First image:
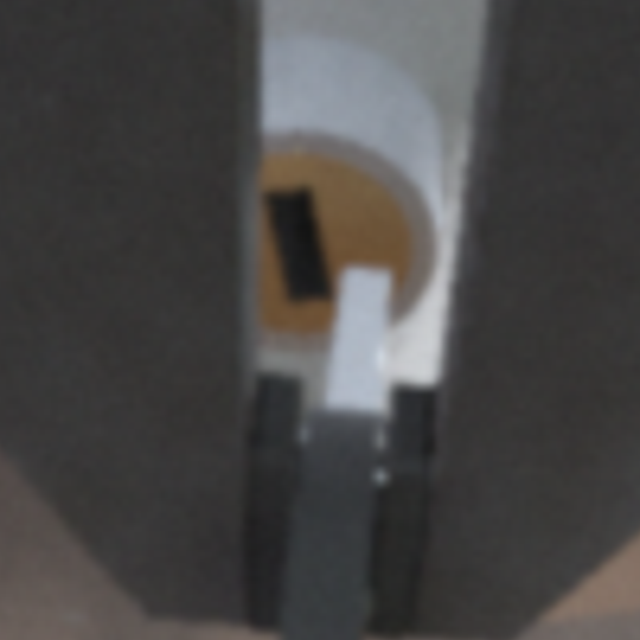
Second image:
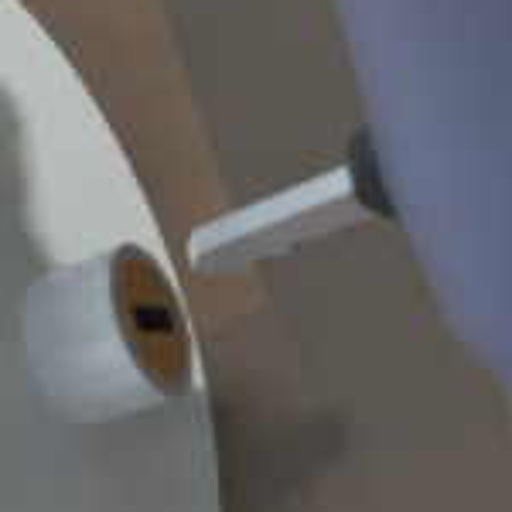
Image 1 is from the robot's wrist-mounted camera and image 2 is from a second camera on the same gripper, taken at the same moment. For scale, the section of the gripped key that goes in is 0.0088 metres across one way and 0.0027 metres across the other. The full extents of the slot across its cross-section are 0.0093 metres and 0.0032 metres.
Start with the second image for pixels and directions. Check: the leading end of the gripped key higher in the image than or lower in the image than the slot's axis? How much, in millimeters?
4.5 mm higher
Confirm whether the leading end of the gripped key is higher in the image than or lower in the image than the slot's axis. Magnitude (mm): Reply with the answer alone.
4.5 mm higher
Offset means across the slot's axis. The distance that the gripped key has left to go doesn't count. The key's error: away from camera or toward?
Away from the camera.
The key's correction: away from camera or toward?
Toward the camera.
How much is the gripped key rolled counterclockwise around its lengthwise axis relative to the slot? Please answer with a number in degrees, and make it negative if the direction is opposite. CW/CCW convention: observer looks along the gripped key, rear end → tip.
-12
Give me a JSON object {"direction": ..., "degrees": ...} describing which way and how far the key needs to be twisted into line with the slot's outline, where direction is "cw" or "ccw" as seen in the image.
{"direction": "ccw", "degrees": 12}
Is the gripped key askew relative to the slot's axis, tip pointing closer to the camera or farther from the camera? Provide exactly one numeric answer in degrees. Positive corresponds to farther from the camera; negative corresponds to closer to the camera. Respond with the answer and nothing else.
7
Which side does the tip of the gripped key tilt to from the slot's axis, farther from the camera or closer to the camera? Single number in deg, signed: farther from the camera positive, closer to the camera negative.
7
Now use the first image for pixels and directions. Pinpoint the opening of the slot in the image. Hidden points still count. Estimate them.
(299, 245)
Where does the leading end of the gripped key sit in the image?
(365, 307)
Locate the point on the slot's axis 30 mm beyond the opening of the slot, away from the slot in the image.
(265, 566)
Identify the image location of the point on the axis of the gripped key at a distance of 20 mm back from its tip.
(343, 490)
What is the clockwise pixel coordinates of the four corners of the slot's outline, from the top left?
(261, 190), (311, 185), (335, 299), (287, 304)
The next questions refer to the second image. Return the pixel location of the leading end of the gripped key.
(196, 260)
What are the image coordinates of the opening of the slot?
(152, 319)
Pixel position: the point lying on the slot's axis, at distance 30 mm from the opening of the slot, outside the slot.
(399, 230)
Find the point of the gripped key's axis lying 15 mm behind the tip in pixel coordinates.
(311, 213)
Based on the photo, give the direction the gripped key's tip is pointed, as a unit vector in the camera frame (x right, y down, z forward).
[-0.88, 0.33, 0.33]
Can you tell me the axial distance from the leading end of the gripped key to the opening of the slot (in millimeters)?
7.0
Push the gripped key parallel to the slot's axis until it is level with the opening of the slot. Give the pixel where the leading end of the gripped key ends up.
(143, 280)
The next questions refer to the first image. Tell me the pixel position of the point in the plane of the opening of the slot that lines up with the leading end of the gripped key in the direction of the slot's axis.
(370, 242)
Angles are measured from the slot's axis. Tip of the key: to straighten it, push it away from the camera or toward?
Toward
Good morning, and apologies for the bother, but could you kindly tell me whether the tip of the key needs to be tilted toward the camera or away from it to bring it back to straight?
Toward
